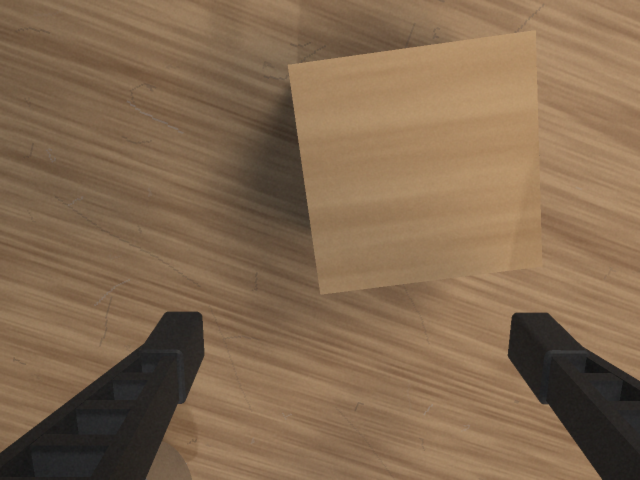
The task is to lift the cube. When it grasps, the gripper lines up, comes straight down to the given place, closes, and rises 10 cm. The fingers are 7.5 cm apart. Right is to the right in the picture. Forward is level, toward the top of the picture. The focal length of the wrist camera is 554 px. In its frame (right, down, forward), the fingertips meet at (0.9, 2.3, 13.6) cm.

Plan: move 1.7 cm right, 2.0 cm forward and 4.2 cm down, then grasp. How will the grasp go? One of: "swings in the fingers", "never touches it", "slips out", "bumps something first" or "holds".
holds
